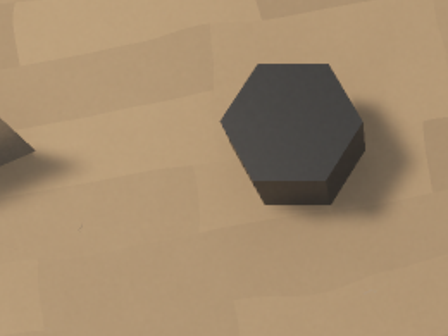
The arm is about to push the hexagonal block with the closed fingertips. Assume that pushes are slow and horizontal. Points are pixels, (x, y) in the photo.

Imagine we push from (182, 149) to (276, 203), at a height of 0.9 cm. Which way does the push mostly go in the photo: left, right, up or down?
right

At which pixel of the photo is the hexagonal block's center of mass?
(295, 136)

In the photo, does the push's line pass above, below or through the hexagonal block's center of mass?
Below it

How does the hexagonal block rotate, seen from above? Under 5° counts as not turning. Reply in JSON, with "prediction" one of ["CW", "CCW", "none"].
{"prediction": "CCW"}
